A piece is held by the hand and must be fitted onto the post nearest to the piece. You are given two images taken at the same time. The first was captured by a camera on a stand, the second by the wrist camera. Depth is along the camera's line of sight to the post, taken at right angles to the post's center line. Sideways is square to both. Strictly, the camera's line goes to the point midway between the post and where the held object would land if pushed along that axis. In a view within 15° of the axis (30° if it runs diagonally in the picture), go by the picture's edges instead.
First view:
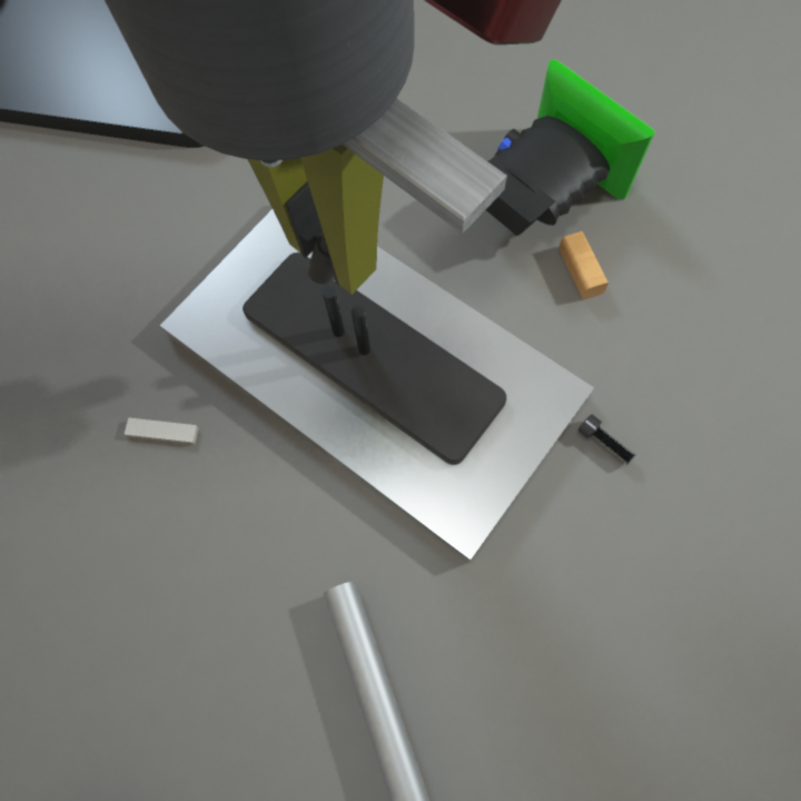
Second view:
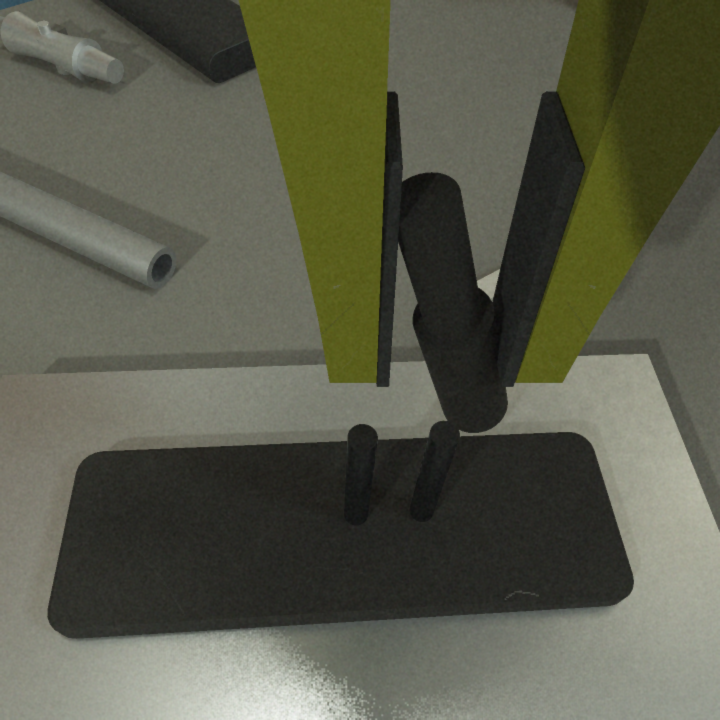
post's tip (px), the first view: x=329, y=292
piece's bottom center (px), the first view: x=320, y=271
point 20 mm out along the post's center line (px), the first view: x=322, y=264
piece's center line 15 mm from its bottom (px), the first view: x=326, y=255
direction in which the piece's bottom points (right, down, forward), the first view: [-0.24, 0.20, 0.95]
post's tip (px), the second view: x=445, y=433
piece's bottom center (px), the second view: x=474, y=404
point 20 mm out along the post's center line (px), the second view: x=465, y=367
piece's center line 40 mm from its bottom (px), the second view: x=431, y=232
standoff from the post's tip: 11 mm
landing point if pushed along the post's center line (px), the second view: x=462, y=437
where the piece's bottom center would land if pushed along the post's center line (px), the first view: x=324, y=286
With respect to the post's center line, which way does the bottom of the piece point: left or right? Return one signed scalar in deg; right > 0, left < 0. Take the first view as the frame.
-13
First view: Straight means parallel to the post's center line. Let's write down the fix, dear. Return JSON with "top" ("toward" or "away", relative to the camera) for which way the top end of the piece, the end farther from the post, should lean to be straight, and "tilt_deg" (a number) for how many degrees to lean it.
{"top": "away", "tilt_deg": 12}
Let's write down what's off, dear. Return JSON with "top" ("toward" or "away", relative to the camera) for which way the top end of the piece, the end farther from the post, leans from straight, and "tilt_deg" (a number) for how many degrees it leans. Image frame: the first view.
{"top": "toward", "tilt_deg": 12}
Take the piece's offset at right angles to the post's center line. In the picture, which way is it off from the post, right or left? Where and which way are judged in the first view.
left
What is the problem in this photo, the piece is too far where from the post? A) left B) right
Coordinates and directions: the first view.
A
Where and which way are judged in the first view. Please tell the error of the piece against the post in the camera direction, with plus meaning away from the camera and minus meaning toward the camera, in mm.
+3 mm
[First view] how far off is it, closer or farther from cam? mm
farther, 3 mm
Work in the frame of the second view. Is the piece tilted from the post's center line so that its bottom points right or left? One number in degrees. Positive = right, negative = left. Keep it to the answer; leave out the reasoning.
15
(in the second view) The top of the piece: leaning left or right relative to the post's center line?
left
